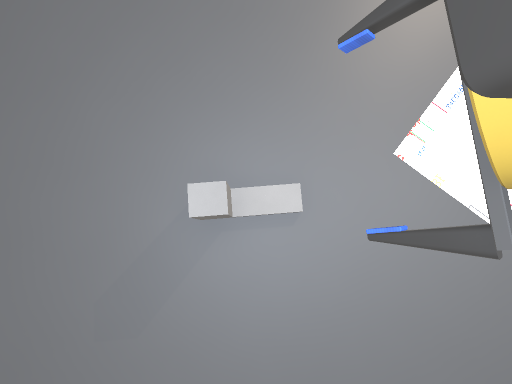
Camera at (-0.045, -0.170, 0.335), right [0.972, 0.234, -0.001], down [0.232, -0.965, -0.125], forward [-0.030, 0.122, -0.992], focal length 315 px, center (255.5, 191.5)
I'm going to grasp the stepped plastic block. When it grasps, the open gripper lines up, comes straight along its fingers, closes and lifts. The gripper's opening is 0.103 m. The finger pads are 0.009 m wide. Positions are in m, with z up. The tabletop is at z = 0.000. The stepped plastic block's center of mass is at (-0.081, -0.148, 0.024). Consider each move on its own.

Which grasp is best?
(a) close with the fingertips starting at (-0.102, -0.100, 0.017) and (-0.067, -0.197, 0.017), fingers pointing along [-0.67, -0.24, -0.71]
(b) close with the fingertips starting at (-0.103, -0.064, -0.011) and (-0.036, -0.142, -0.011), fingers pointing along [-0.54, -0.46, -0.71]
(a)

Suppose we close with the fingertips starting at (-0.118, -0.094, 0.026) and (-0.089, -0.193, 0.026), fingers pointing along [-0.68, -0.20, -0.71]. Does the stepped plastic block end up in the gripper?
Yes.

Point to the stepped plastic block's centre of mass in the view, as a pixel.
(226, 201)
